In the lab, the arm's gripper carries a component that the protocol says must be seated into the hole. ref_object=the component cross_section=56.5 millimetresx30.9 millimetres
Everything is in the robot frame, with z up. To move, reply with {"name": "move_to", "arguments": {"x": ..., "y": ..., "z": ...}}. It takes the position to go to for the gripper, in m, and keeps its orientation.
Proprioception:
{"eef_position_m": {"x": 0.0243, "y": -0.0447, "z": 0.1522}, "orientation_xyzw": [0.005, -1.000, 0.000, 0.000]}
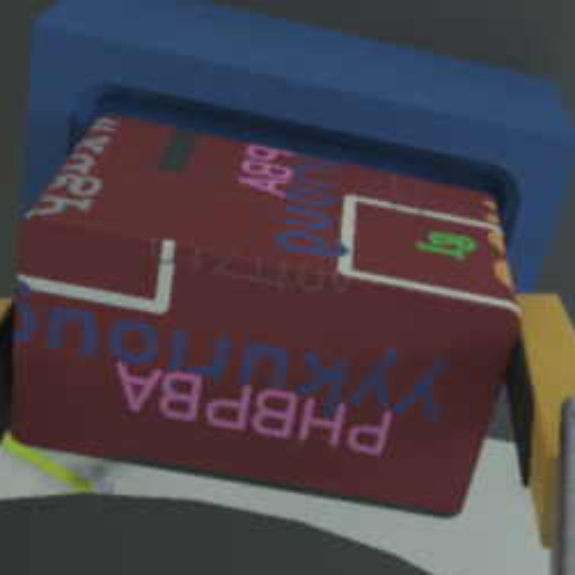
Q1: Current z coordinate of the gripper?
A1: 0.1522
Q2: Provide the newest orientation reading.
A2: [0.005, -1.000, 0.000, 0.000]
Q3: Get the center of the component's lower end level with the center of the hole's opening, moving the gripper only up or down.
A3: {"name": "move_to", "arguments": {"x": 0.0243, "y": -0.0447, "z": 0.1495}}
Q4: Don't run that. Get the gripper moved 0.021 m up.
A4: {"name": "move_to", "arguments": {"x": 0.0243, "y": -0.0447, "z": 0.1732}}
